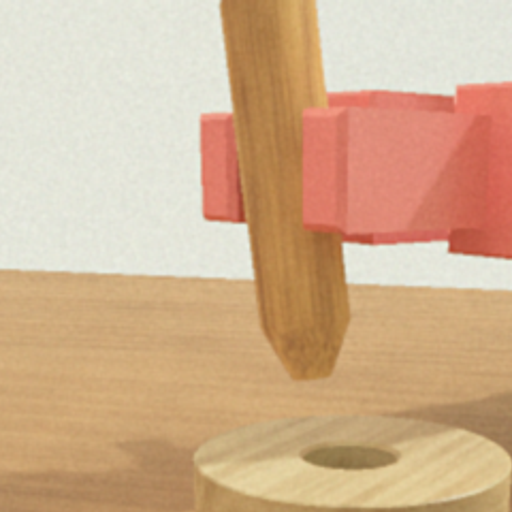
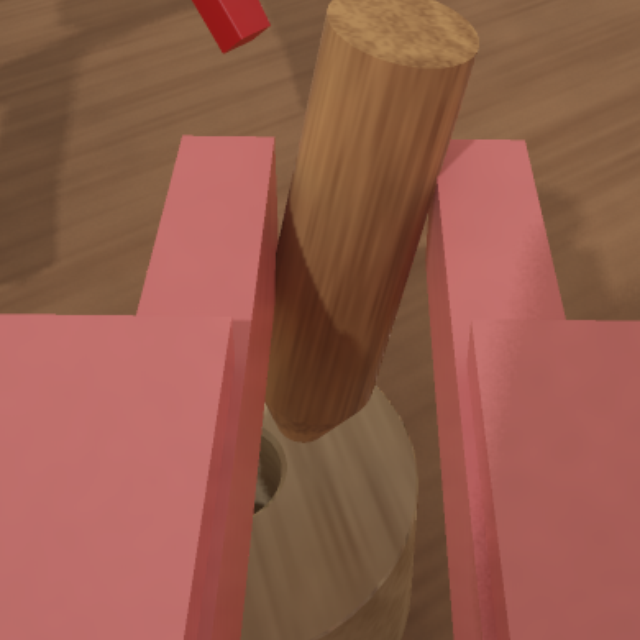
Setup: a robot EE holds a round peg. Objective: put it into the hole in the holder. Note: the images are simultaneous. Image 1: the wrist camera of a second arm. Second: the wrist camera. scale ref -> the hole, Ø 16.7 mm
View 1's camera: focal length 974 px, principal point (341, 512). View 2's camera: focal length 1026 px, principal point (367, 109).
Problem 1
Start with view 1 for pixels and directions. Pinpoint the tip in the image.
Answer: (311, 378)
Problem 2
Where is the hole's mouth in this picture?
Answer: (350, 454)
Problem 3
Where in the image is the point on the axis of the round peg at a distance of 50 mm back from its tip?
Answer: (277, 84)
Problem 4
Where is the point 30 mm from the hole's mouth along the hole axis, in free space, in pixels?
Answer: (353, 280)
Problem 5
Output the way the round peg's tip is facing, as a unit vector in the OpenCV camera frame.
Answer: [0.11, 0.97, 0.20]
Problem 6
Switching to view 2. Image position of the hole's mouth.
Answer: (223, 469)
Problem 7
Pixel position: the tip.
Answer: (301, 421)
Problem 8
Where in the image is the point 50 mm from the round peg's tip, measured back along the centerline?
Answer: (377, 127)
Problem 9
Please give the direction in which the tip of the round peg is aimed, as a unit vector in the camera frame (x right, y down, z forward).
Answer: [-0.20, 0.82, 0.54]
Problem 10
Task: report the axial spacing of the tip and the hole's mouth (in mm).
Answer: 11.5 mm
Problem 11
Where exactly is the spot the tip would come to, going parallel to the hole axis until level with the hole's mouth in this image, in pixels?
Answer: (302, 474)
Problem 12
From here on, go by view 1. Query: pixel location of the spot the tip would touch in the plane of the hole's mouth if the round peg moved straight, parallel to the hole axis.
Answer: (311, 440)
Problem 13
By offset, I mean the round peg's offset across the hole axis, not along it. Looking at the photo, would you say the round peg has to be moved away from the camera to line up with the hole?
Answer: No
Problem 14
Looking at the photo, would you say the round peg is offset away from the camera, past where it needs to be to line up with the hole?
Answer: Yes
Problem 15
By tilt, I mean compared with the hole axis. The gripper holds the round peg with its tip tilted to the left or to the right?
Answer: The tip is tilted to the right.
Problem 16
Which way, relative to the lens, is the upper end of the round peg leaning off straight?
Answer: Away from the lens
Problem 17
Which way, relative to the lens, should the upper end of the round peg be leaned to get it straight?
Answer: Toward the lens
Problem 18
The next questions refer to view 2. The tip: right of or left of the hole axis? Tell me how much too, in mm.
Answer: right, 11.2 mm
